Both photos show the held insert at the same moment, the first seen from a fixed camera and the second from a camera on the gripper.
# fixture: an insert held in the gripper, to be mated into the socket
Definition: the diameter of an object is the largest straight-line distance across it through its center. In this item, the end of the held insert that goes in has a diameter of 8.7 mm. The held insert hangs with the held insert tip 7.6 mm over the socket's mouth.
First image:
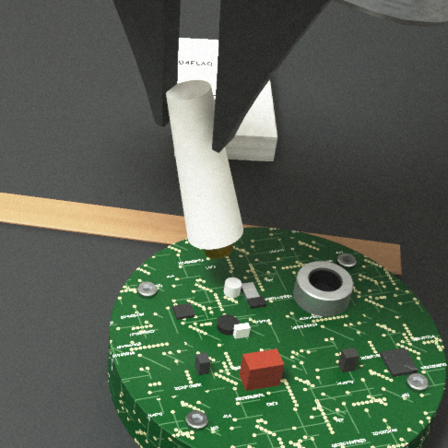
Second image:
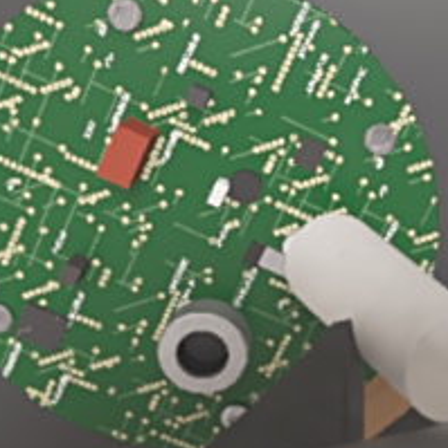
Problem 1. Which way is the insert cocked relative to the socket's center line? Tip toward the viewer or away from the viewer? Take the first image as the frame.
Toward
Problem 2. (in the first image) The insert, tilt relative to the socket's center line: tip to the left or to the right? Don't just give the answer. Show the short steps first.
Tip at (218, 251)
50 mm back along its center line: (190, 99)
If it were straight, that would be at (239, 112)
The difference has a component of 52.4 px to the left
At about 3.7 px/mm, that's 52.4 / 3.7 = 14.2 mm
Its rear end leans asin(14.2 / 50) = 16° that way, so its tip points to the right
Answer: Right
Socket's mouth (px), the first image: (325, 279)
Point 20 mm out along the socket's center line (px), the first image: (337, 229)
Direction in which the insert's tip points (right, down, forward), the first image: [0.21, 0.82, 0.54]
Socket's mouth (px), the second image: (202, 354)
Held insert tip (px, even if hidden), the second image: (322, 253)
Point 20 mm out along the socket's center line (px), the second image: (181, 410)
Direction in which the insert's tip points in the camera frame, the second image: [-0.33, -0.16, 0.93]
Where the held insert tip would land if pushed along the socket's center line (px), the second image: (323, 239)
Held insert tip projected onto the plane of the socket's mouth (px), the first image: (216, 269)
